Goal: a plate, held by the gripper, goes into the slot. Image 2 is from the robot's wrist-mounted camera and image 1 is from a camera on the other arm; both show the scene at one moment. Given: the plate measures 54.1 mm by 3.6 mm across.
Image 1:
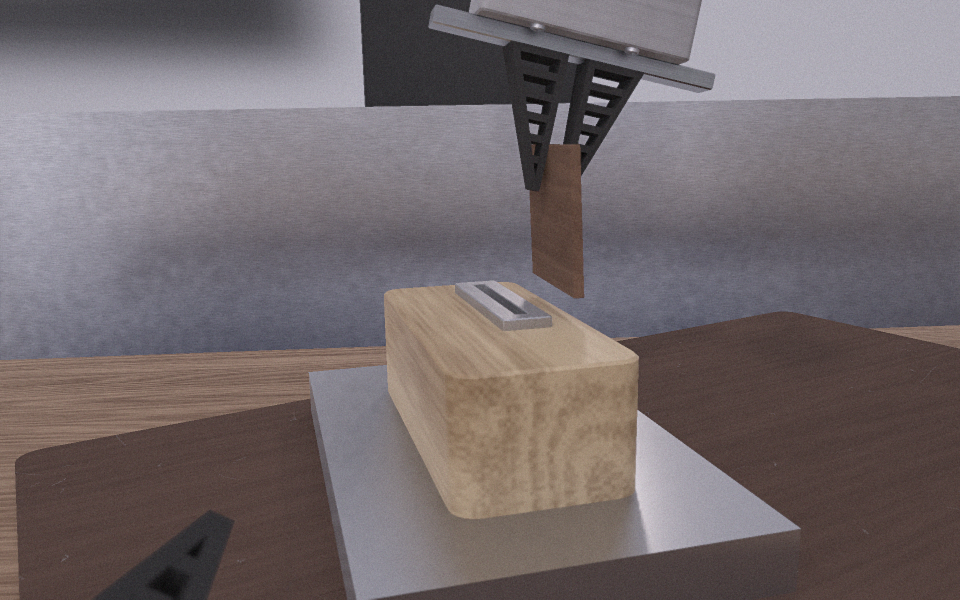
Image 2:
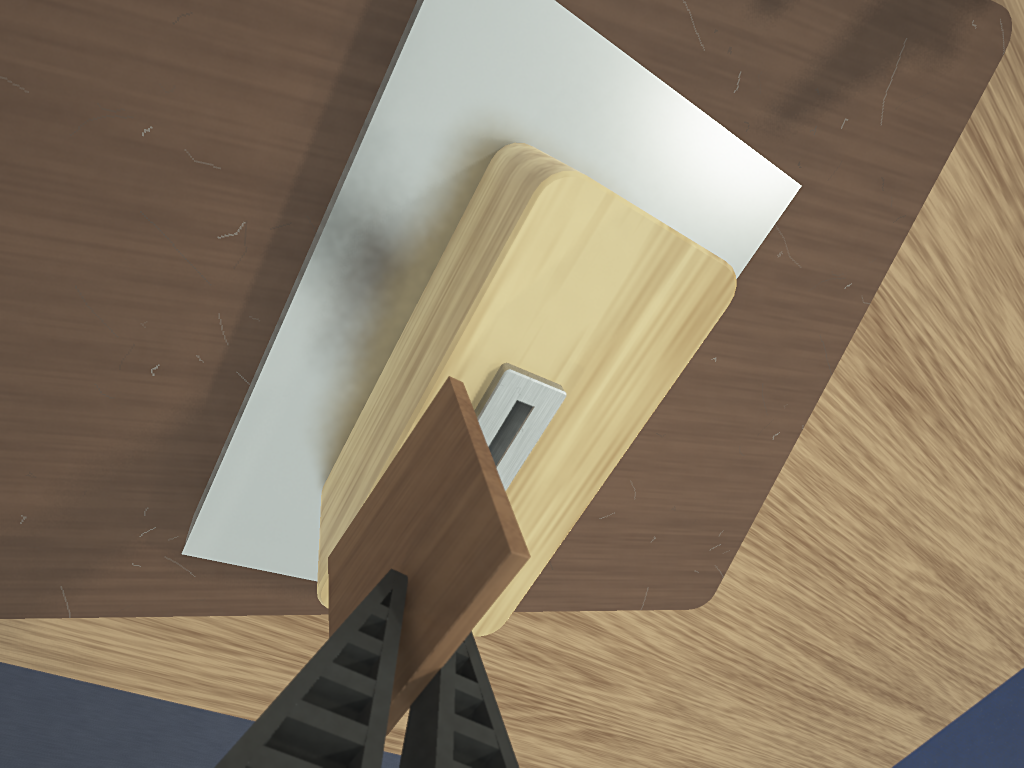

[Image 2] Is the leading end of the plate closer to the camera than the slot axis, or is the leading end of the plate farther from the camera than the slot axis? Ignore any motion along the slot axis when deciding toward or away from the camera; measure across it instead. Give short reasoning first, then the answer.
Image 2: leading end at (392, 473), slot at (469, 494)
Image 1: leading end at (556, 284), slot at (498, 297)
Let g be the gap along the axis, d the offset away from image 2's camera, and s the offset to the right in image 2
s ≈ -16.4 mm
In image 2 it looks -9.3 mm out along the axis: 0.65 g + 0.76 d + 0.06 s = -9.3
In image 1 it looks 4.5 mm out along the axis: 0.98 g + 0.13 d - 0.16 s = 4.5
Solving: g = 3.8 mm, d = -14.2 mm
So: Closer
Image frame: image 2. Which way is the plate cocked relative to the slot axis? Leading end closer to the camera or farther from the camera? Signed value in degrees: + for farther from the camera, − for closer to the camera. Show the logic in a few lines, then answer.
If it were straight, the plate would be seen about 37° from end-on
It's seen about 39° from end-on
Its rear end leans 39 - 37 = 2° farther from the camera, so its leading end points closer to the camera
So: -2
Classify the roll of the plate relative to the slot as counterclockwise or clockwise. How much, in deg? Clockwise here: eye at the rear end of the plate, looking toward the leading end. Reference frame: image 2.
Clockwise, 4°
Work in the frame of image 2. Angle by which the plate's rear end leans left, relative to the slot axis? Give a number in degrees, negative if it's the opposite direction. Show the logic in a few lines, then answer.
Leading end at (392, 473)
50 mm back along its center line: (423, 676)
If it were straight, that would be at (415, 672)
The difference has a component of 6.4 px right
At about 6.76 px/mm, that's 6.4 / 6.76 = 0.9 mm
Its rear end leans asin(0.9 / 50) = 1° that way, so its leading end points left
So: -1
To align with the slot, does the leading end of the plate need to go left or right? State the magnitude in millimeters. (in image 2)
Right, 16.4 mm
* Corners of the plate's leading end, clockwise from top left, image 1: (532, 273), (541, 272), (584, 297), (573, 298)
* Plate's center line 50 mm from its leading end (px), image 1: (551, 145)
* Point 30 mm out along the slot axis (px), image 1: (497, 214)
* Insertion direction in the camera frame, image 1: [0.02, 0.98, 0.22]
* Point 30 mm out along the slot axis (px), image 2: (496, 588)
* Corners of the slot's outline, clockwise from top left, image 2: (517, 401), (533, 407), (427, 576), (412, 573)
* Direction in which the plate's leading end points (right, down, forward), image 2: [-0.26, -0.49, 0.83]
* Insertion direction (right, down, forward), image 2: [-0.24, -0.47, 0.85]
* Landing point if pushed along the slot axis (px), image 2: (390, 464)
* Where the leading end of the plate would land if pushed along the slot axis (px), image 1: (556, 294)
